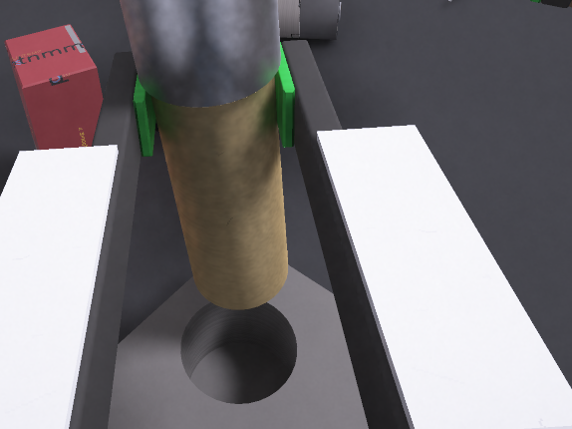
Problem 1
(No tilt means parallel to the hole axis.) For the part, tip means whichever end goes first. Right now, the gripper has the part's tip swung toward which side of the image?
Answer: Right
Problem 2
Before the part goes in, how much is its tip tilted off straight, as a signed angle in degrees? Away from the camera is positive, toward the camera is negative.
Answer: +3°
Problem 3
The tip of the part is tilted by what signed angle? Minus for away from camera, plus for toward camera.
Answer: -3°
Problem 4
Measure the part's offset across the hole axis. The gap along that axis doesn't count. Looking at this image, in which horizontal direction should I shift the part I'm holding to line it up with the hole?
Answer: To the left.
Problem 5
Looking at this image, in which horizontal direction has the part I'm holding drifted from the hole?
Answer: To the right.
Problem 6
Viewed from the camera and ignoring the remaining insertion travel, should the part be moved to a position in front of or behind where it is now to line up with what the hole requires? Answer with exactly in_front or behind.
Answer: in_front
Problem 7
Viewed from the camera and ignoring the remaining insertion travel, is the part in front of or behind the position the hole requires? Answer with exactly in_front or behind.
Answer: behind
